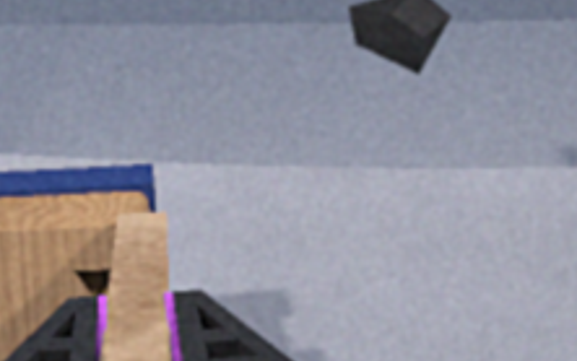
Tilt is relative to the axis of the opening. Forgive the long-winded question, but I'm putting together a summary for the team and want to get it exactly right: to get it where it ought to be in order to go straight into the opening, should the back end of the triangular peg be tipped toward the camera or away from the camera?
Away

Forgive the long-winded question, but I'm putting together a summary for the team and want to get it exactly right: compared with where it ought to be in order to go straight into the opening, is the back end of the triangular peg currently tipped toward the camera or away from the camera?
Toward

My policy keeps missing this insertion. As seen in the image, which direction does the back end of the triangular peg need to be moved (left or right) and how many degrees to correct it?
Right, 3 degrees

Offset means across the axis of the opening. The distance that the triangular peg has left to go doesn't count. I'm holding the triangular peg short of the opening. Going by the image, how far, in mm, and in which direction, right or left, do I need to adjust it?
7.9 mm, left

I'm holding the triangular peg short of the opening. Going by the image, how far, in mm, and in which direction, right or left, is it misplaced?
7.9 mm, right

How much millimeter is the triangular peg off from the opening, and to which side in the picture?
7.9 mm to the right

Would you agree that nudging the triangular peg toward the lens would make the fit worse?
Yes

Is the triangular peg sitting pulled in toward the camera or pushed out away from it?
Pulled in toward the camera, 11.2 mm.

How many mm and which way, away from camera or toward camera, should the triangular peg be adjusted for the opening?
11.2 mm away from the camera.
